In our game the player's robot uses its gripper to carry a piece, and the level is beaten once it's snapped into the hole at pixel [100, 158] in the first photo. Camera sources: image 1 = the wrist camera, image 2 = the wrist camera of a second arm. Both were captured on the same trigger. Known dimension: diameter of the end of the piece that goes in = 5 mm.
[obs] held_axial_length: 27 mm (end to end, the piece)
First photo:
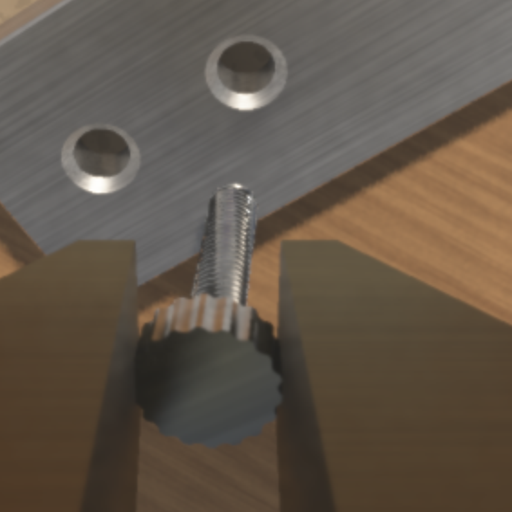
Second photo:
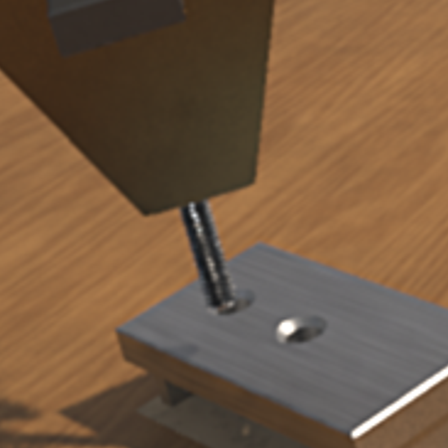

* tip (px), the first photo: (233, 204)
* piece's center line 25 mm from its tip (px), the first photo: (208, 369)
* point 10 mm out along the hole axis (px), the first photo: (91, 208)
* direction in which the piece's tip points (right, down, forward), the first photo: [0.10, -0.43, 0.90]
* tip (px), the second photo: (222, 303)
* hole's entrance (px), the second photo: (231, 301)
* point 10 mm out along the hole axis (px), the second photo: (216, 249)
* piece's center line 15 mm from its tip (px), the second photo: (196, 216)
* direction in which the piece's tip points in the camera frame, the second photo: [0.27, 0.90, 0.36]
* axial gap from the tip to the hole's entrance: 7 mm
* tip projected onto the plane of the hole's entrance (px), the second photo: (233, 343)
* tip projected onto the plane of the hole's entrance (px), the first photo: (232, 167)
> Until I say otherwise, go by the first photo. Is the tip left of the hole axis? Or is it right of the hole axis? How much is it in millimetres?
right, 14 mm
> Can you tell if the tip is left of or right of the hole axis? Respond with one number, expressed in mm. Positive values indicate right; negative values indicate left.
14
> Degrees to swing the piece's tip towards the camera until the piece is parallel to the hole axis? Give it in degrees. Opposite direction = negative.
-1.1
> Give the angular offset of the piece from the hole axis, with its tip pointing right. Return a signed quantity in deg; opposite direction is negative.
5.6
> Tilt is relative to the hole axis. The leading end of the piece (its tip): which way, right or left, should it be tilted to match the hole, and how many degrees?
Left, 5.6°
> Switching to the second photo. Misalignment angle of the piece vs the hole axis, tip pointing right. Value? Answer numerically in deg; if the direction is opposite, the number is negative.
0.5
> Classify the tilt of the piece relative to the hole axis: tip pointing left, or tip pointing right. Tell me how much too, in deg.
right, 0.5°
